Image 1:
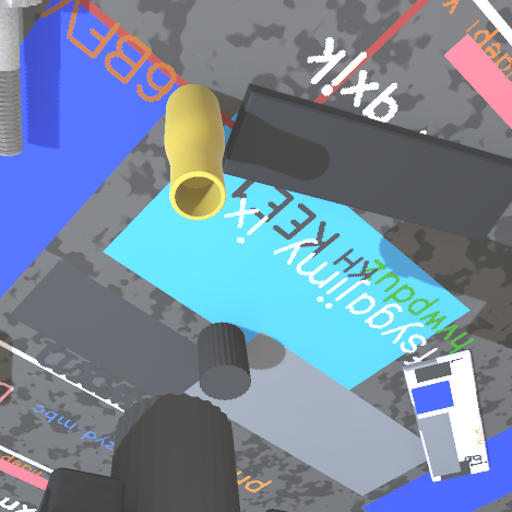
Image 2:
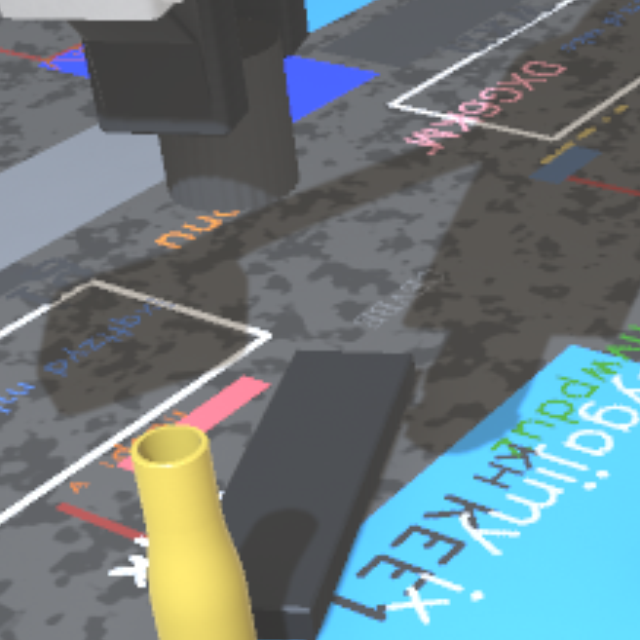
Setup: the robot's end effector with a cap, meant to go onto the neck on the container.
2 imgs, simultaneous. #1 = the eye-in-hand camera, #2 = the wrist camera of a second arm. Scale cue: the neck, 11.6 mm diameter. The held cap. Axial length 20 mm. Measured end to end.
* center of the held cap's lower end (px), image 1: (174, 432)
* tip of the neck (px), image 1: (198, 197)
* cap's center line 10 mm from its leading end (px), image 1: (173, 499)
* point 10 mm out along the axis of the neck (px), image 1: (199, 224)
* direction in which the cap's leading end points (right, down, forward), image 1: [0.01, -0.51, 0.86]
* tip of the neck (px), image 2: (169, 444)
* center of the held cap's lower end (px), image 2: (234, 184)
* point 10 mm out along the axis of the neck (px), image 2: (157, 387)
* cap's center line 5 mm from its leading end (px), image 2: (228, 149)
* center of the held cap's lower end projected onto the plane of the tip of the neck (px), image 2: (276, 449)
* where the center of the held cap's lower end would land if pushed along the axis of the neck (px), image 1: (175, 259)
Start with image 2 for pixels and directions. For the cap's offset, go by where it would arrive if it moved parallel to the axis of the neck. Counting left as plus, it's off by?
-15 mm
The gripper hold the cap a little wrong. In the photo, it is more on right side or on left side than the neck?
Right side
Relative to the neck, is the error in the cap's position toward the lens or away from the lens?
Toward the lens
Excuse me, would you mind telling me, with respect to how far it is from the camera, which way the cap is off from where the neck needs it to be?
Too near the camera
